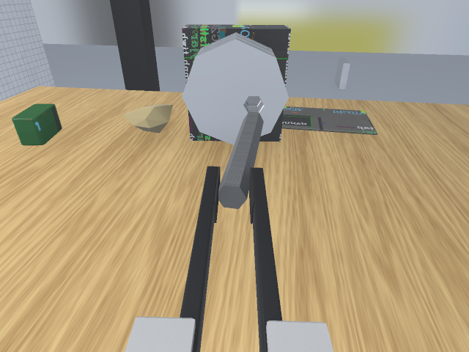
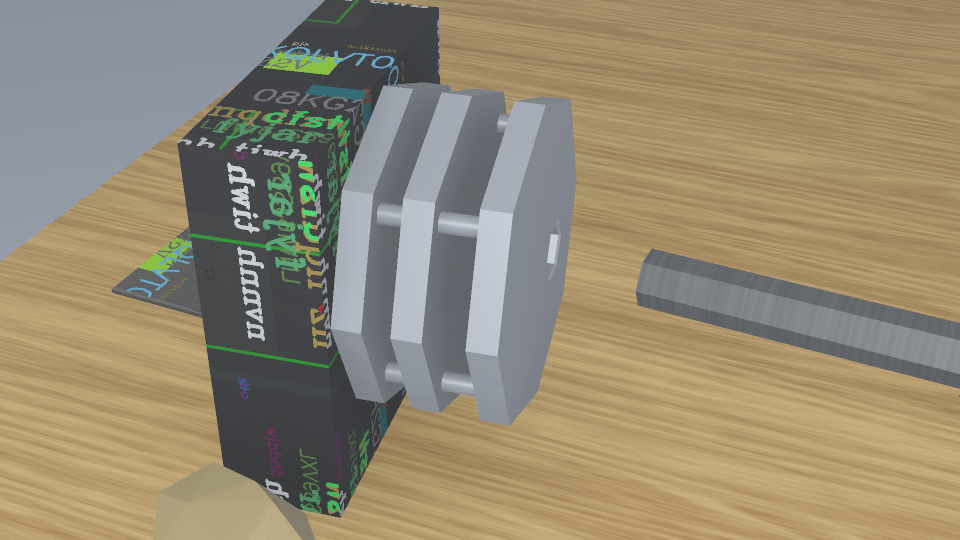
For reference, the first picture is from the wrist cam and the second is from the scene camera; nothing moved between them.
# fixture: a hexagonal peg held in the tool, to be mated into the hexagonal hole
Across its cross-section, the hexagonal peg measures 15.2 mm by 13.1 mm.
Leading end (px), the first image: [253, 120]
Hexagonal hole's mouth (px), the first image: [253, 105]
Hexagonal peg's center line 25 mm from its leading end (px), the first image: [249, 134]
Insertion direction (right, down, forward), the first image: [0.02, -0.52, 0.85]
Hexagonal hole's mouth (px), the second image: [553, 250]
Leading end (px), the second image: [644, 277]
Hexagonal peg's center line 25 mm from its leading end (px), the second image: [739, 300]
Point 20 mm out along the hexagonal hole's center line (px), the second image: [629, 261]
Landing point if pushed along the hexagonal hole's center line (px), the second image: [552, 263]
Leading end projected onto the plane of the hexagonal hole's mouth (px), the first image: [252, 109]
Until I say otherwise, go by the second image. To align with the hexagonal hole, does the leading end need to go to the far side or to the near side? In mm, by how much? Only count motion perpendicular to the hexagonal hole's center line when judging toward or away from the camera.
Near side, 1.1 mm
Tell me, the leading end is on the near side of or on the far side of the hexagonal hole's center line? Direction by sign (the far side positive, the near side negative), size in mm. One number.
1.1
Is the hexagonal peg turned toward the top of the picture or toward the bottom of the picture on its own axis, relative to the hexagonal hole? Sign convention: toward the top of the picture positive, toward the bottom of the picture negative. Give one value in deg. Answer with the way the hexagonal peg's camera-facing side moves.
1
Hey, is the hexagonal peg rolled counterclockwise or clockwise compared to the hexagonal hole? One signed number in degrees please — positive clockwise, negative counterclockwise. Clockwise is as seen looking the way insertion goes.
1
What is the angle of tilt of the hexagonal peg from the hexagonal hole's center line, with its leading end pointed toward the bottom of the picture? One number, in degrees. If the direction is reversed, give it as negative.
-6
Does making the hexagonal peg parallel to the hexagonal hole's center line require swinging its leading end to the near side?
Yes
